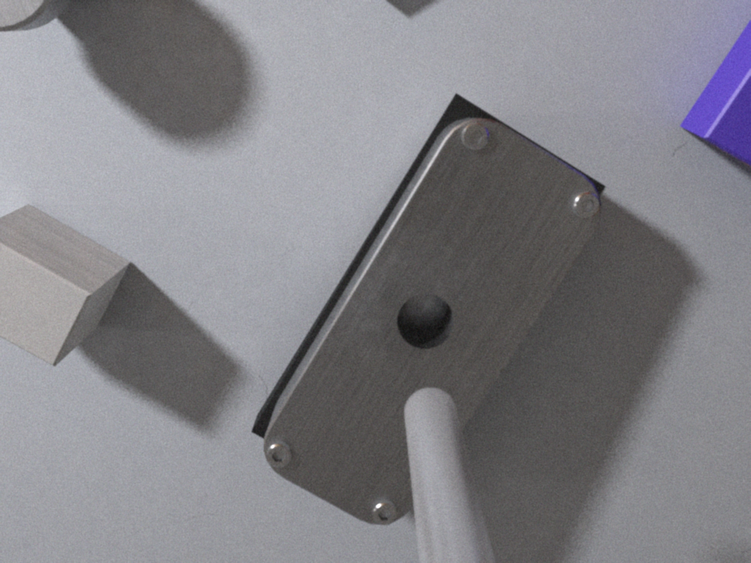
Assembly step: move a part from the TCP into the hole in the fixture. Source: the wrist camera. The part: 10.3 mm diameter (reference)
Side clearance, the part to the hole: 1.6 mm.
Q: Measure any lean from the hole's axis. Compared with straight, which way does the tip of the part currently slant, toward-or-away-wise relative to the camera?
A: Toward the camera

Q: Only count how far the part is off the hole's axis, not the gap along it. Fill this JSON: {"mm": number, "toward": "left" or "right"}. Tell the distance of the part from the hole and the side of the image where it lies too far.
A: {"mm": 3.0, "toward": "left"}

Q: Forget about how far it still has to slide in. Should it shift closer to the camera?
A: Yes

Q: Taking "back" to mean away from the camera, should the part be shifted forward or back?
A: forward
